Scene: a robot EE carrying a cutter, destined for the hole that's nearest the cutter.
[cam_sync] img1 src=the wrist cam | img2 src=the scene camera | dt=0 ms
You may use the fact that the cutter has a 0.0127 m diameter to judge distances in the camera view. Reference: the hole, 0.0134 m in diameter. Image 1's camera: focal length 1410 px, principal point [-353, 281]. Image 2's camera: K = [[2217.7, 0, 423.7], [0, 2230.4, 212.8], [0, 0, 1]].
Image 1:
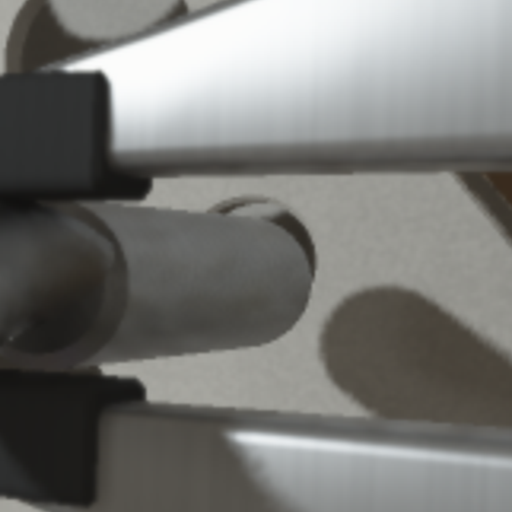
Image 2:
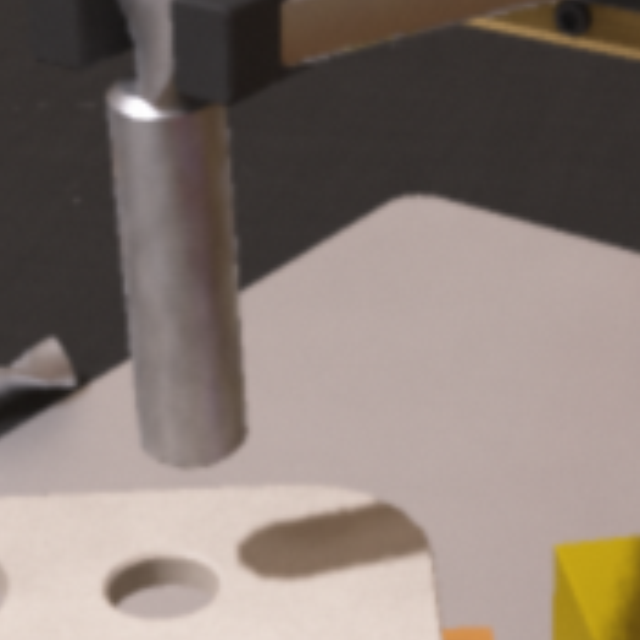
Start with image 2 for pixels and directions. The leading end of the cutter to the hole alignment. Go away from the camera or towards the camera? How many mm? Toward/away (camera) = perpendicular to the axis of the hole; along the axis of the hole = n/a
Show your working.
Image 2: leading end at [194, 444], hole at [163, 583]
Image 1: leading end at [245, 282], hole at [248, 262]
Let g be the gap along the axis, d the offset away from image 2's camera, and s the offset to the right in image 2
s ≈ 4.6 mm
In image 2 it looks 15.7 mm out along the axis: 0.83 g + 0.56 d - 0.01 s = 15.7
In image 1 it looks 0.1 mm out along the axis: 0.26 g - 0.7 d - 0.66 s = 0.1
Solving: g = 17.6 mm, d = 2.1 mm
Answer: 2.1 mm towards
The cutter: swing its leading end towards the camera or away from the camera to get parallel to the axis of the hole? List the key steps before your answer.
If it were straight, the cutter would be seen about 59° from end-on
It's seen about 57° from end-on
Its back end leans 59 - 57 = 2° towards the camera, so its leading end points away from the camera
Answer: towards
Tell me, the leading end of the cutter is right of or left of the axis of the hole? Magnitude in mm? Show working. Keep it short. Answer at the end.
Leading end at [194, 444], hole at [163, 583]
Gap along the axis ≈ 17.6 mm
Pushed straight in, it lands at [201, 570]
Its miss has a component of 38.9 px right
Scale that way ≈ 8.41 px/mm
Offset = 38.9 / 8.41 = 4.6 mm
Answer: 4.6 mm right
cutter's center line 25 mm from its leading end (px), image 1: [147, 283]
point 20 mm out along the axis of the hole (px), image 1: [190, 258]
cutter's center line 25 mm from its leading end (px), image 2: [179, 254]
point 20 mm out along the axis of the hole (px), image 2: [153, 438]
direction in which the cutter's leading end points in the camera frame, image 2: [0.02, 0.89, 0.46]
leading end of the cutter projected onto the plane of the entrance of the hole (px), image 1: [292, 283]
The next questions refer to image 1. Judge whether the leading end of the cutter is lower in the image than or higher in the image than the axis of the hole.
lower
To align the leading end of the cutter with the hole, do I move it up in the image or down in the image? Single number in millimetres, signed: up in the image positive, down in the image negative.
2.3
